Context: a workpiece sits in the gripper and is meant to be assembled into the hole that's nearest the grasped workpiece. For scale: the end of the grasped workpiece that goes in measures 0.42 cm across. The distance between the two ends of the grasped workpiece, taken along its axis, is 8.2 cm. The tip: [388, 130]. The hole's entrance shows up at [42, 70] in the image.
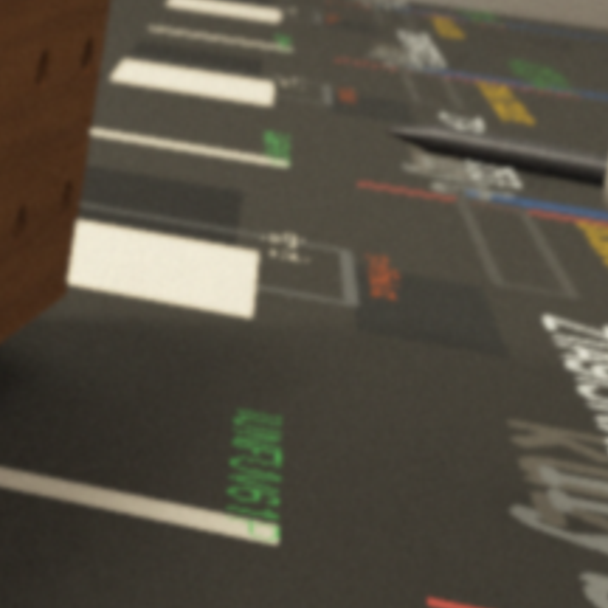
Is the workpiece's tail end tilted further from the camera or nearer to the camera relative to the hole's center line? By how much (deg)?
6 degrees nearer

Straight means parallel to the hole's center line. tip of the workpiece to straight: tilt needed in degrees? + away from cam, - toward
-6°

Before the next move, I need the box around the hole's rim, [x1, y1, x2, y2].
[36, 52, 48, 88]

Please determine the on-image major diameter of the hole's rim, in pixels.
36

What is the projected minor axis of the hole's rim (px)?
10

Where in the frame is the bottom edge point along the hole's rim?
[39, 87]

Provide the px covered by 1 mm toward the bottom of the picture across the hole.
6.8

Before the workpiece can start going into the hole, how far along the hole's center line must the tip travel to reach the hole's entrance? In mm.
49.6 mm

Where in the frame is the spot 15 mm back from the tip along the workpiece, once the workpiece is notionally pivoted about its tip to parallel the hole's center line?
[503, 151]

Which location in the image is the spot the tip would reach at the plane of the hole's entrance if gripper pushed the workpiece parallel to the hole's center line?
[43, 66]
